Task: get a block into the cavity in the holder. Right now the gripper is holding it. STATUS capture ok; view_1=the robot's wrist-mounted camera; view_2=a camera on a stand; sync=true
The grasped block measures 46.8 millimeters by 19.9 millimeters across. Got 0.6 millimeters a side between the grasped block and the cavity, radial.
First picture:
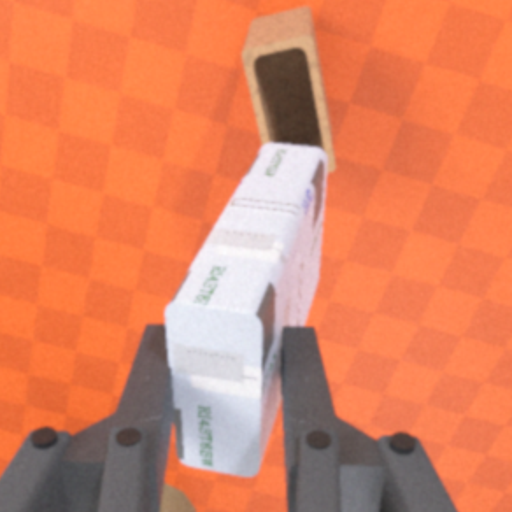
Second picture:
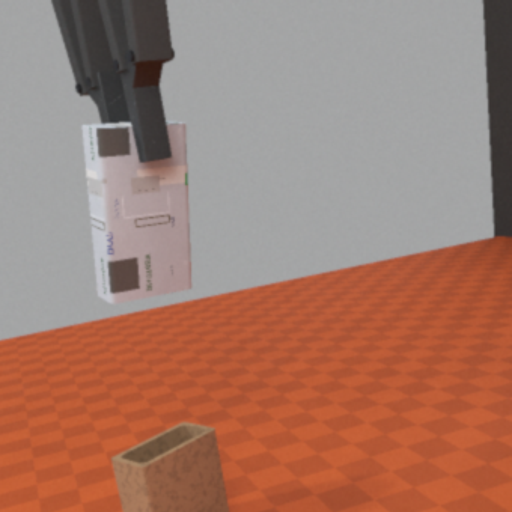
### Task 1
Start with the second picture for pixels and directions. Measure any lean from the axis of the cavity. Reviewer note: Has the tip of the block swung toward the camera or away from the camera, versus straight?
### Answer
The tip has swung 8° away from the camera.
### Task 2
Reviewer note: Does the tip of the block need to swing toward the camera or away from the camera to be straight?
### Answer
The tip needs to swing 8° toward the camera.
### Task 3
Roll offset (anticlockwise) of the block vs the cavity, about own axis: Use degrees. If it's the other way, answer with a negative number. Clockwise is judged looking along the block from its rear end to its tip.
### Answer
-14
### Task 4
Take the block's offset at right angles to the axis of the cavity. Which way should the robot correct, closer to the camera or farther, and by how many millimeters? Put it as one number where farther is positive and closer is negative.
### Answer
-3.9 mm
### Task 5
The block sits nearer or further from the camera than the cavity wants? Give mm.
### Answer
Further, 3.9 mm.
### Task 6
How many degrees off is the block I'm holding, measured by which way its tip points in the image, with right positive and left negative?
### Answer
-7°
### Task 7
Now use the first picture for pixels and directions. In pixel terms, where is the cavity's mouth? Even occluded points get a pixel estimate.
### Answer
(290, 113)
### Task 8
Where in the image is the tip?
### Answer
(290, 219)
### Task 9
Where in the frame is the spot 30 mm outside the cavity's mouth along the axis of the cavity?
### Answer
(289, 139)
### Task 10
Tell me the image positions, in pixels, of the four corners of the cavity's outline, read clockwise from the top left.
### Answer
(250, 57), (305, 44), (327, 165), (277, 175)
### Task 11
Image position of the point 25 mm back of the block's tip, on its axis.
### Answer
(272, 260)
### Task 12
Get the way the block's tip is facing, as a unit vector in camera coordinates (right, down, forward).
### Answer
[0.24, -0.58, 0.78]
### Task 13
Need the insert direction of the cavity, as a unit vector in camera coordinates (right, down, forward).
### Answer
[0.06, -0.56, 0.82]
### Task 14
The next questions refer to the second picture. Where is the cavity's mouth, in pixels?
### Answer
(164, 443)
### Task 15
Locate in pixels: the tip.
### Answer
(145, 291)
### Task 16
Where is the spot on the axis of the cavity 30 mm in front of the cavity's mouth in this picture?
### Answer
(154, 391)
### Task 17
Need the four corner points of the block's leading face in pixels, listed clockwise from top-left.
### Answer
(95, 294), (175, 279), (194, 288), (112, 304)
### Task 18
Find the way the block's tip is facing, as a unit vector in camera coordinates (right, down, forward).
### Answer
[0.00, 0.92, 0.40]
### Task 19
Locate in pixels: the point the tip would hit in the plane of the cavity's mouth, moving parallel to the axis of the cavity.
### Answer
(173, 438)
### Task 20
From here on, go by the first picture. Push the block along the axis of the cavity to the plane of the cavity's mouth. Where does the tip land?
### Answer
(293, 129)
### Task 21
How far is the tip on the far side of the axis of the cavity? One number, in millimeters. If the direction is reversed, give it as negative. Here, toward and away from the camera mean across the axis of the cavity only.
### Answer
6.5
